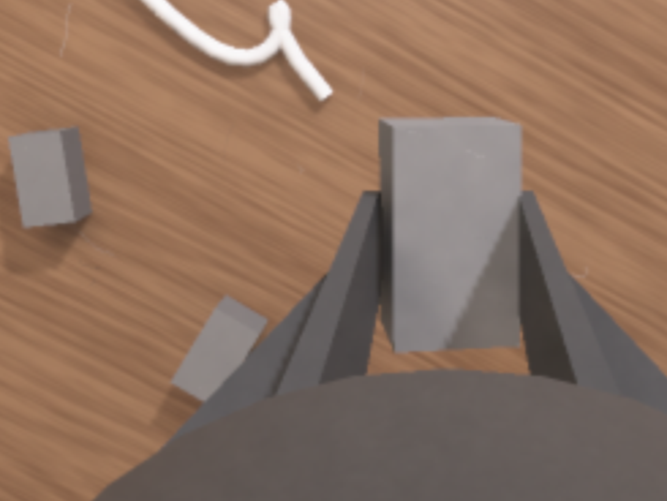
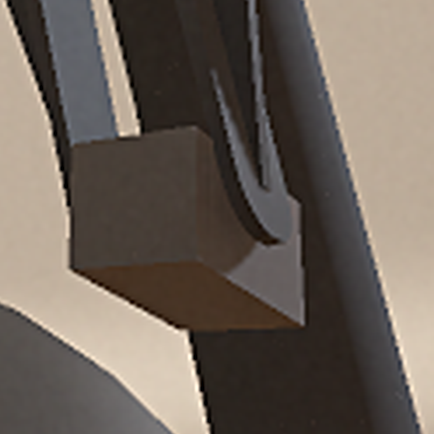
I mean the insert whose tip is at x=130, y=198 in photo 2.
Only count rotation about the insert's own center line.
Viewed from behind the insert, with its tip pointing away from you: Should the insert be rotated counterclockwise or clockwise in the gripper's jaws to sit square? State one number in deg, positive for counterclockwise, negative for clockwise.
-10
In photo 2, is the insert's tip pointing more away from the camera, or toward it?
Toward
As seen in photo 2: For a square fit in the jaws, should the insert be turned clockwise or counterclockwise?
Counterclockwise
